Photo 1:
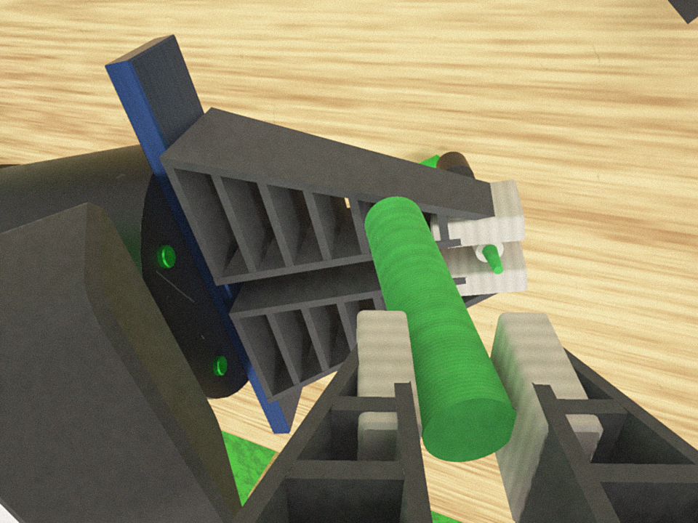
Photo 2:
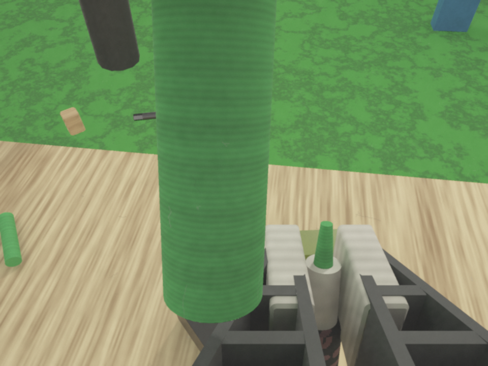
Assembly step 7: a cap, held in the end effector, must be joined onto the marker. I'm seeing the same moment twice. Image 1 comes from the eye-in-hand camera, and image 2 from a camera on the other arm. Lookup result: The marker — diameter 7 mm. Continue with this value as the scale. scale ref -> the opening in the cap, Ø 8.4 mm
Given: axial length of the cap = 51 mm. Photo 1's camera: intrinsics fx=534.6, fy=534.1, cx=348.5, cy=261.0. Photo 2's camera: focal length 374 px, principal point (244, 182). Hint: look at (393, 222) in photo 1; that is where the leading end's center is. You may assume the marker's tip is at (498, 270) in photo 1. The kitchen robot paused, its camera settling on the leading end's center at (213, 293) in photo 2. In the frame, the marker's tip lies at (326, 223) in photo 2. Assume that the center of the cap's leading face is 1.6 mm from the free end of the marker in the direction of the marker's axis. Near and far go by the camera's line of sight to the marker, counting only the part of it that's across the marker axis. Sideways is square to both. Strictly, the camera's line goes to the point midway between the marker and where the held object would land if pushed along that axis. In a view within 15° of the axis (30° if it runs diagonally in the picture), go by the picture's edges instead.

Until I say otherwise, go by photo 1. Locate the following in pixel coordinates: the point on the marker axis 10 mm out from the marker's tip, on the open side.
(511, 298)
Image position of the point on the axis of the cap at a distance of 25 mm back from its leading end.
(421, 298)
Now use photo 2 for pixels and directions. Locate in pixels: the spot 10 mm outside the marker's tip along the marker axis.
(331, 168)
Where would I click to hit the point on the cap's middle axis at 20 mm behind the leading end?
(214, 125)
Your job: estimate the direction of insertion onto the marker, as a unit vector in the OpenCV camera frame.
[0.01, 0.93, 0.38]
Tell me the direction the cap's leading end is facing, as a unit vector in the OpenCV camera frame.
[-0.03, 0.96, 0.29]
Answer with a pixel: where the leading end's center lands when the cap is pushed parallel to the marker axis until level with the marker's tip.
(213, 303)
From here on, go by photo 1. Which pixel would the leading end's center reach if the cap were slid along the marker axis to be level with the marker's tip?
(392, 218)
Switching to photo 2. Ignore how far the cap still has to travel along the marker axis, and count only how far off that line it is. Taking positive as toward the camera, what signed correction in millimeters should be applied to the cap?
-21.9 mm
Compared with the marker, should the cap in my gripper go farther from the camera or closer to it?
It should go farther from the camera.
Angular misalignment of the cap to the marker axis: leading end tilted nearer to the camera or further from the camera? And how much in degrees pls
nearer, 5.3 degrees
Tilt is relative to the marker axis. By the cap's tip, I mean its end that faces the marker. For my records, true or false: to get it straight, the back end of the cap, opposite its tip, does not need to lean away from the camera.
True
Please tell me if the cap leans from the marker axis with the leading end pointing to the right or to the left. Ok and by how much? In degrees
left, 1.4 degrees
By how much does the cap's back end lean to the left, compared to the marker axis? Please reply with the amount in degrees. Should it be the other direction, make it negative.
-1.4
